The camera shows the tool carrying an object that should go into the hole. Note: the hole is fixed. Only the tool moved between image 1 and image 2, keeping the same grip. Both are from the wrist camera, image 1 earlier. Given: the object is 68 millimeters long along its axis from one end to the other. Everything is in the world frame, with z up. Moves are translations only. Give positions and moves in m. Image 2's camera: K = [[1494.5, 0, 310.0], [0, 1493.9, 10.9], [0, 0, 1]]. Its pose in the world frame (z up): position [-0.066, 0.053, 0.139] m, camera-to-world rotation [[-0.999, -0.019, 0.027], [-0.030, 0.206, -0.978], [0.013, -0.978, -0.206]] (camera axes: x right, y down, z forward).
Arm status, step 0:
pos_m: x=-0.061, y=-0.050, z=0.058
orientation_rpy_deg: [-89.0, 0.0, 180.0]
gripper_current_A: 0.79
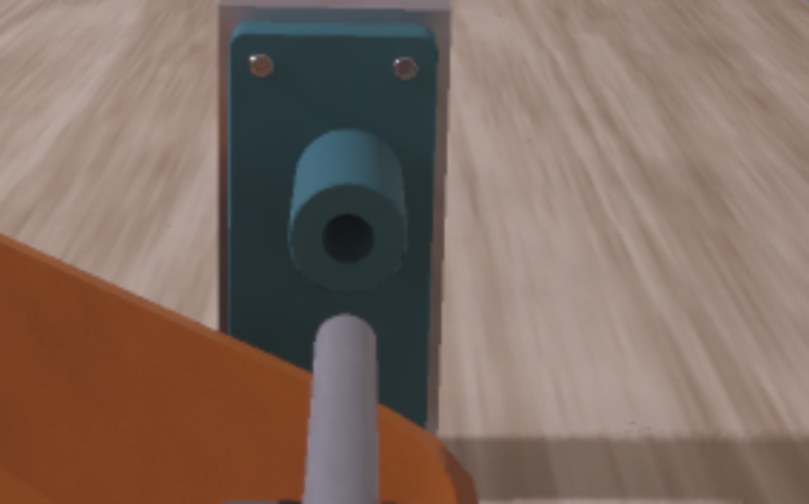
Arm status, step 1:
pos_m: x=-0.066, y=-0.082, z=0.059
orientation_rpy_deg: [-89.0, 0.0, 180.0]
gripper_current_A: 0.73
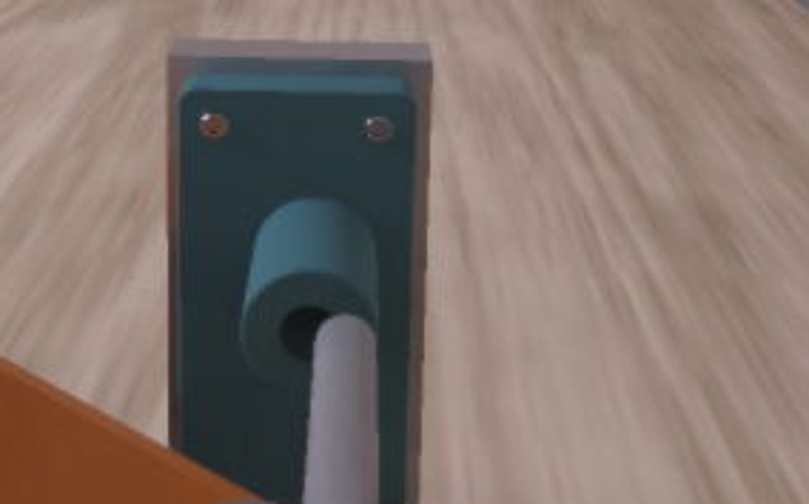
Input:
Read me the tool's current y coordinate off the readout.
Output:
-0.082
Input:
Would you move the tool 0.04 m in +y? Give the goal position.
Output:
x=-0.066, y=-0.042, z=0.059
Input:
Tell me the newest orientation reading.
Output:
[-89.0, 0.0, 180.0]
